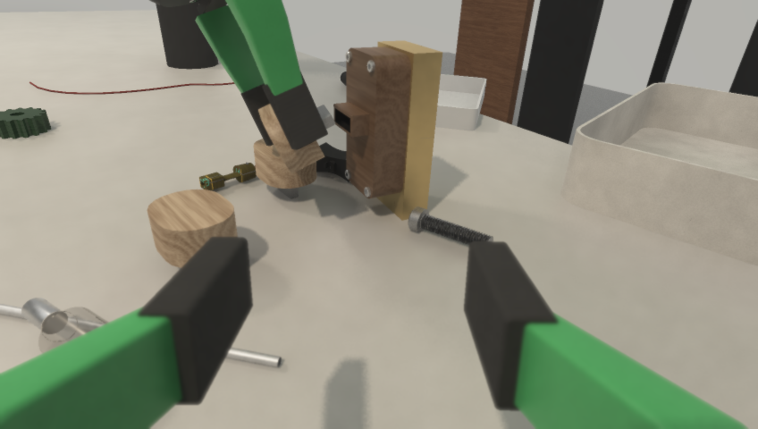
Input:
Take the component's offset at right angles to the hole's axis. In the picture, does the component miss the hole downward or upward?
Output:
It misses upward in the picture.
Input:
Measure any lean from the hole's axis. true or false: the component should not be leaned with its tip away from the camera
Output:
false
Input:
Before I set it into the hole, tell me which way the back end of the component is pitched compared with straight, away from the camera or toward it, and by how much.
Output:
Away from the camera by 17.5°
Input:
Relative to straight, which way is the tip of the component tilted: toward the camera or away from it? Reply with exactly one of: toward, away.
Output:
toward
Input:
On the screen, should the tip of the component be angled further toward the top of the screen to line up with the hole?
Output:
No
